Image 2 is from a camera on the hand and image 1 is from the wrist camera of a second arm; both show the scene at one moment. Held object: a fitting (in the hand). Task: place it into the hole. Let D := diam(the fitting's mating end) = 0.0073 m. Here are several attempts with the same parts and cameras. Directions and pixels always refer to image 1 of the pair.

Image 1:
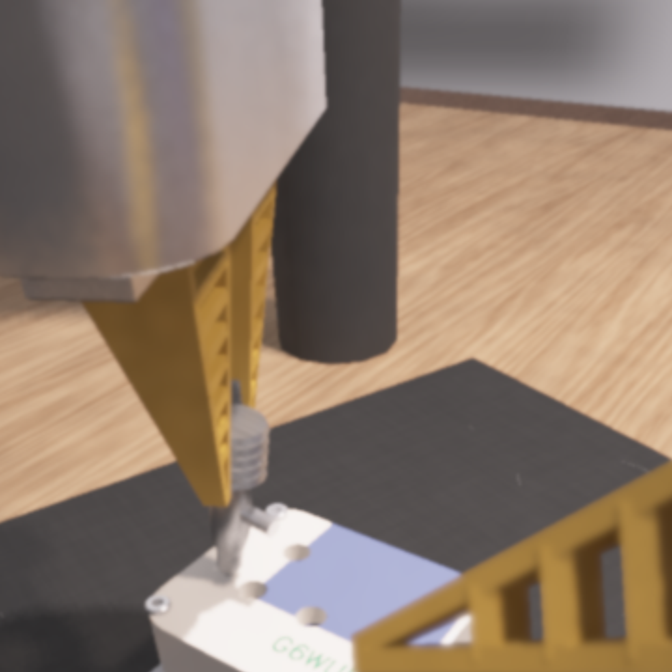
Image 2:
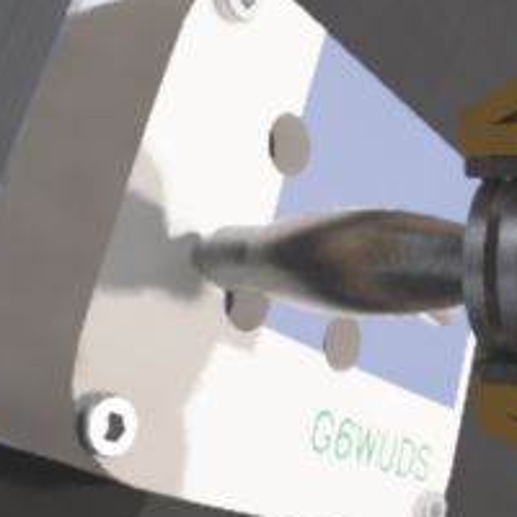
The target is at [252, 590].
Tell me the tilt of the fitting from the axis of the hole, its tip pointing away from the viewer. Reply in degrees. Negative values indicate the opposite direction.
+3

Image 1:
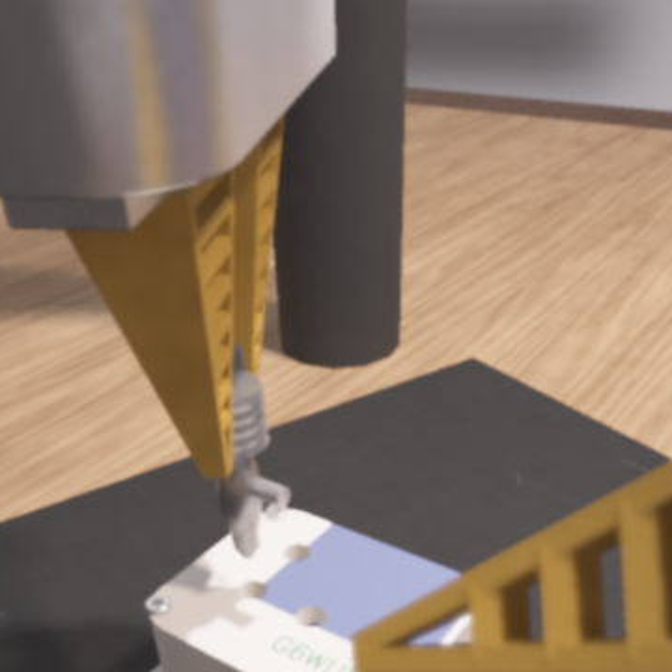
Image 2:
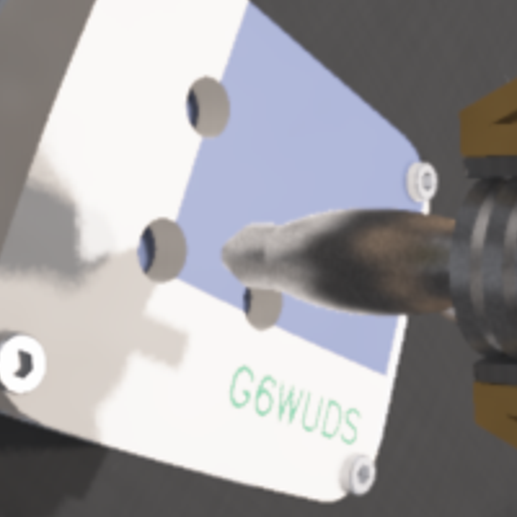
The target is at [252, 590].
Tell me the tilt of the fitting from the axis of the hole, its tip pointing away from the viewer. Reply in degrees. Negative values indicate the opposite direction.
0

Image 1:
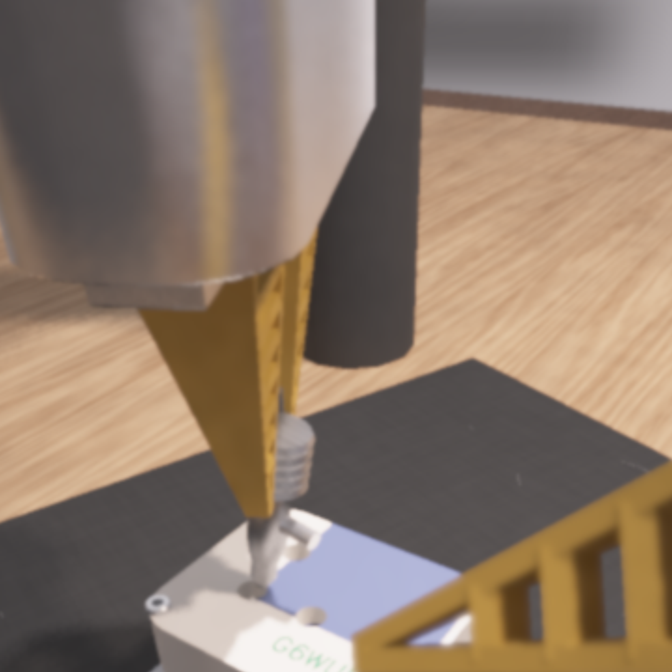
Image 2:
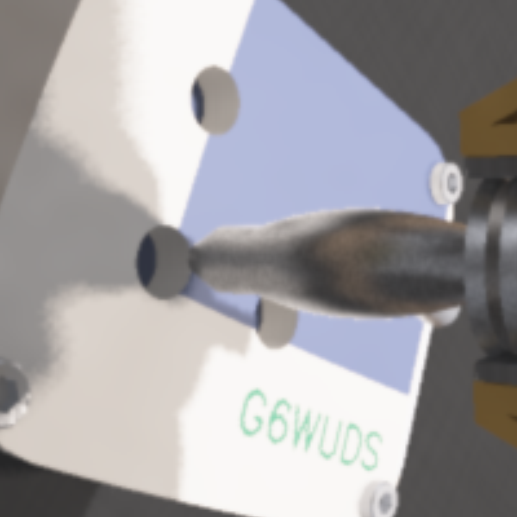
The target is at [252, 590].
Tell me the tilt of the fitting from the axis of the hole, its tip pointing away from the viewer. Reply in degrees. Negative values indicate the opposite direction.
+3

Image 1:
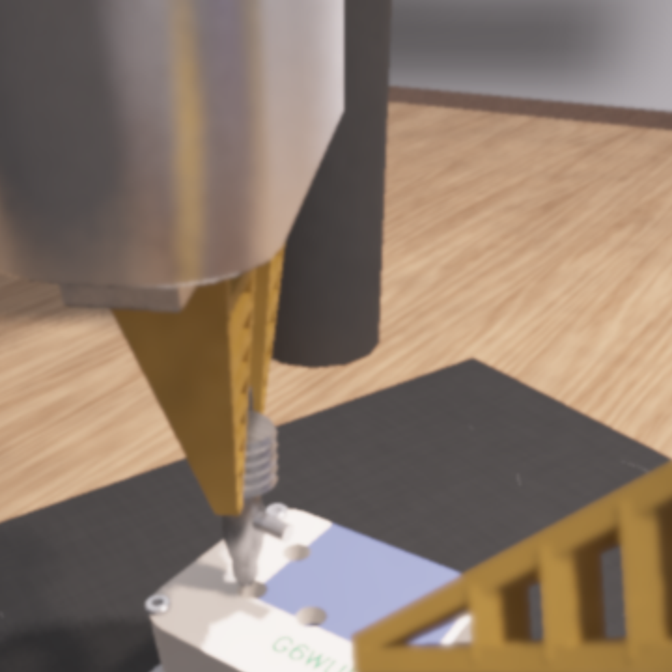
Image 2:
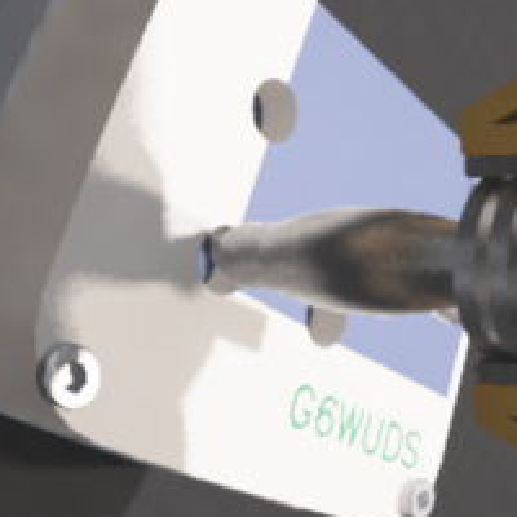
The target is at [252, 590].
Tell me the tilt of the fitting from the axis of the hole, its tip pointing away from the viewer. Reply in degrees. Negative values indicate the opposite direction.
+2
